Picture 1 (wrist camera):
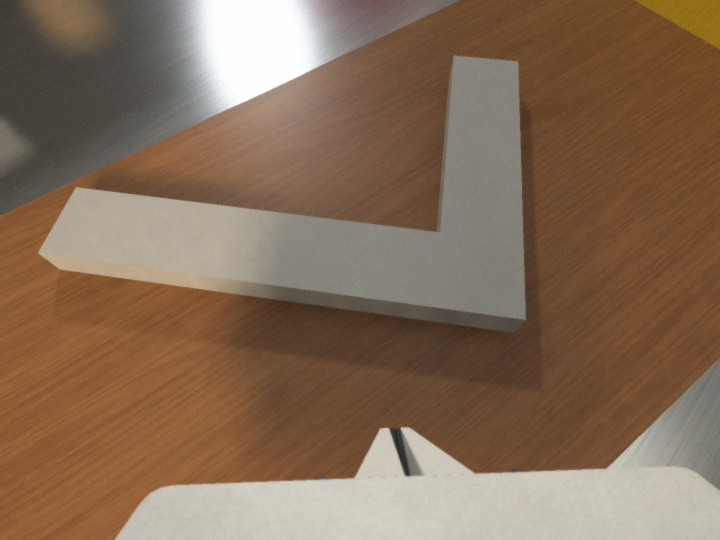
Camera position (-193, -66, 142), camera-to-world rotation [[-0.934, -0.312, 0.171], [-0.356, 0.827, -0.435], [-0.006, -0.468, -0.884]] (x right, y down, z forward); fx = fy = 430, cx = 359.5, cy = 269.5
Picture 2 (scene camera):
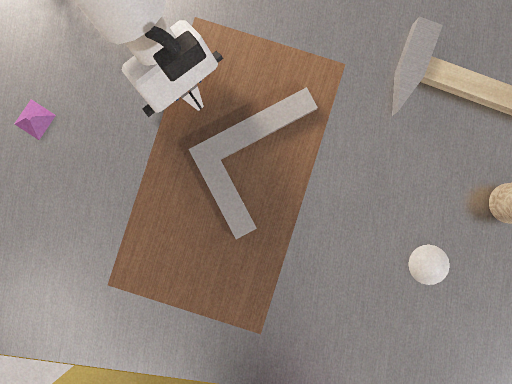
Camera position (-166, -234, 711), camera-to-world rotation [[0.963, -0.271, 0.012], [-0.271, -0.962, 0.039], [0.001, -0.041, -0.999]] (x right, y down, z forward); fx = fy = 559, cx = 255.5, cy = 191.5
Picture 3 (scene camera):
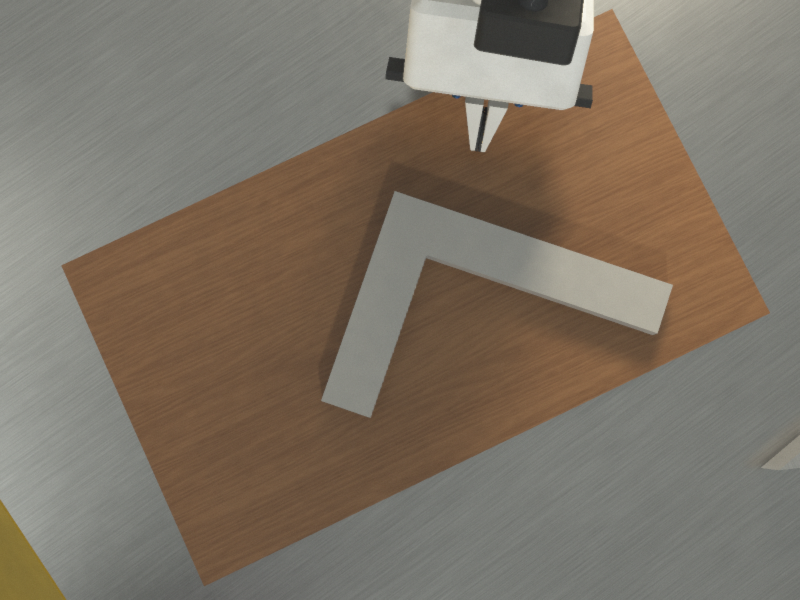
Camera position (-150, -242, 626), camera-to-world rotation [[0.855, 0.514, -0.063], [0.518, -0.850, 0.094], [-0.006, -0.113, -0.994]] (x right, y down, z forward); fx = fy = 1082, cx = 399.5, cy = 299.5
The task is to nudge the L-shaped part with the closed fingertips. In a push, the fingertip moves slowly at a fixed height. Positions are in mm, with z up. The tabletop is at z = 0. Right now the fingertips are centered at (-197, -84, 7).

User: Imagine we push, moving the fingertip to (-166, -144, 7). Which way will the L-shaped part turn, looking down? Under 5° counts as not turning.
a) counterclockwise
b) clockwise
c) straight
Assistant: c
